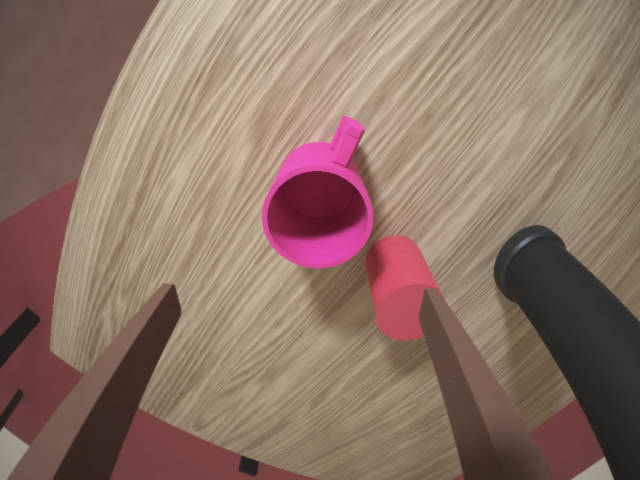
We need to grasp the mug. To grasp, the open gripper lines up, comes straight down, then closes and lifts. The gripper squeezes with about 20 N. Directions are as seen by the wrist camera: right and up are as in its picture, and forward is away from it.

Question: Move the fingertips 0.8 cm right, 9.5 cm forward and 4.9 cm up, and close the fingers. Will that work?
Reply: Yes

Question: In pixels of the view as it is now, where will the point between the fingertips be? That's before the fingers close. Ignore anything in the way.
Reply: (318, 205)

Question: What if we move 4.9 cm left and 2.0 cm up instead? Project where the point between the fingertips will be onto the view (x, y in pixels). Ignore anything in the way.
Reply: (181, 253)

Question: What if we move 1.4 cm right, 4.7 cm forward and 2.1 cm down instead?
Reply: (328, 323)

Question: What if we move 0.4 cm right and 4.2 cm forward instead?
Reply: (310, 288)

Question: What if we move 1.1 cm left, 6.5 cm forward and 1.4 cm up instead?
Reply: (286, 259)

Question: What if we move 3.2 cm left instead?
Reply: (219, 301)

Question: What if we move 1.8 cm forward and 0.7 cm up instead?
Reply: (299, 279)

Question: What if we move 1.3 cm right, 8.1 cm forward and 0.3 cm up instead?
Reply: (325, 275)

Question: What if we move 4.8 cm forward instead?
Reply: (302, 286)
